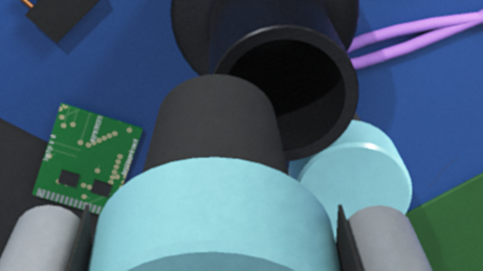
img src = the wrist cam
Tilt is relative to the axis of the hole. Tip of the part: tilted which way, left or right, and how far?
2° to the right
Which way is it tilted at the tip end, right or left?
right
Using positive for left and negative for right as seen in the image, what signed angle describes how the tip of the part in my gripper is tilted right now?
-2°
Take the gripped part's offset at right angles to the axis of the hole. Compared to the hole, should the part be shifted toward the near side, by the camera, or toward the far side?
Toward the far side, 3.7 mm.
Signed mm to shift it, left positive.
-15.6 mm
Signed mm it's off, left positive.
15.6 mm
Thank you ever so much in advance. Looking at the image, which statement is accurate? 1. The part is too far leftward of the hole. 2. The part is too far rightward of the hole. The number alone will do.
1
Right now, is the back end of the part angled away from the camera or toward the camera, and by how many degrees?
Away from the camera, 12 degrees
